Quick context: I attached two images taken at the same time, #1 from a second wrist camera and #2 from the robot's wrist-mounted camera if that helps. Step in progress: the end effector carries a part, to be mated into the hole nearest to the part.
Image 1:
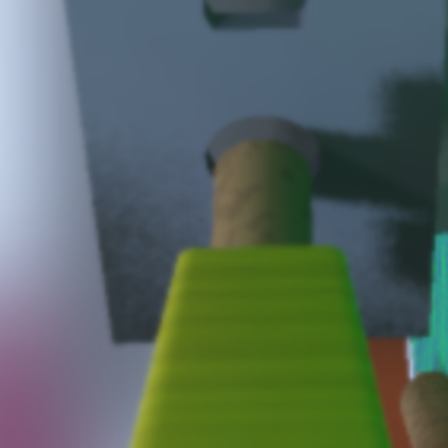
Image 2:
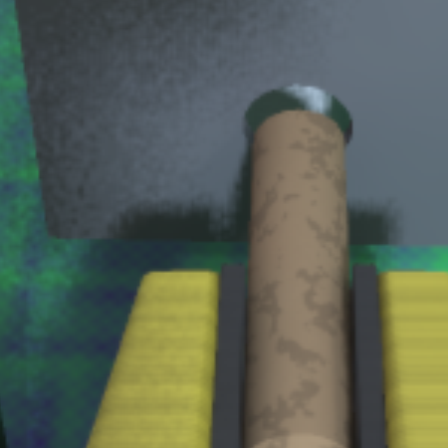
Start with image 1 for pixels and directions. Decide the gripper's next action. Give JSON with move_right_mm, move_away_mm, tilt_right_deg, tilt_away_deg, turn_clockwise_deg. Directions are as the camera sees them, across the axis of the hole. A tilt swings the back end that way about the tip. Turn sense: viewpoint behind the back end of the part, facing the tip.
{"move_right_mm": 0.1, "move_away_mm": 0.2, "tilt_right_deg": 0, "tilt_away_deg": 2, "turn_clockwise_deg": 0}
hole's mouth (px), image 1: (263, 158)
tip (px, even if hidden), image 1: (262, 166)
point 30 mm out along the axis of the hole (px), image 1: (263, 398)
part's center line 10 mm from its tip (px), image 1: (262, 236)
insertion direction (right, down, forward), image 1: [0.00, -0.59, 0.81]
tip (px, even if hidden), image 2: (298, 135)
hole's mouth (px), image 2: (297, 127)
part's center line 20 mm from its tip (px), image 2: (298, 276)
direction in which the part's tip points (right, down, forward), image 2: [0.00, -0.57, 0.82]
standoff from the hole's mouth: 1 mm
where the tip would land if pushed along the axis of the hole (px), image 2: (299, 127)
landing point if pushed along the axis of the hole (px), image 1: (262, 157)
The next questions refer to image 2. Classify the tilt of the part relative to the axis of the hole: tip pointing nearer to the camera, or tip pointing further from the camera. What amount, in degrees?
0°
